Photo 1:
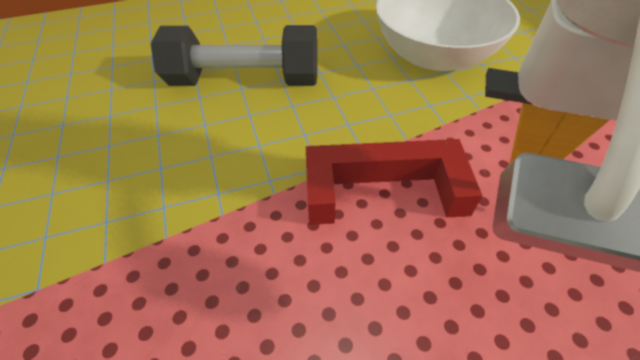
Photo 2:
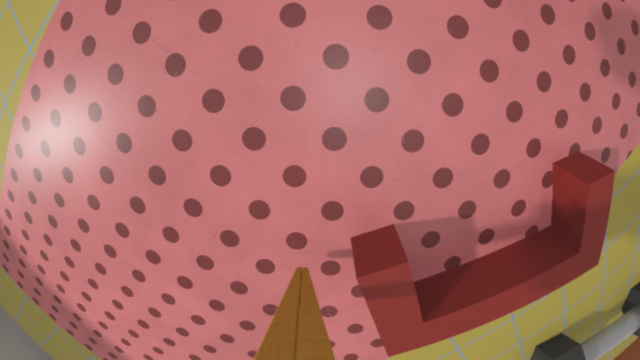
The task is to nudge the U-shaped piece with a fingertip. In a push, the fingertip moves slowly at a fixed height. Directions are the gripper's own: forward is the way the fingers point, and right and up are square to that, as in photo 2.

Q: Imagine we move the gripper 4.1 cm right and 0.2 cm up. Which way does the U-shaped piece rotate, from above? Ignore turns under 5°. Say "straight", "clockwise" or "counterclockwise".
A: straight

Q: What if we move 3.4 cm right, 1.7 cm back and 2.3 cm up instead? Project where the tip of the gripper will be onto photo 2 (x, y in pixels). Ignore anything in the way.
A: [387, 249]
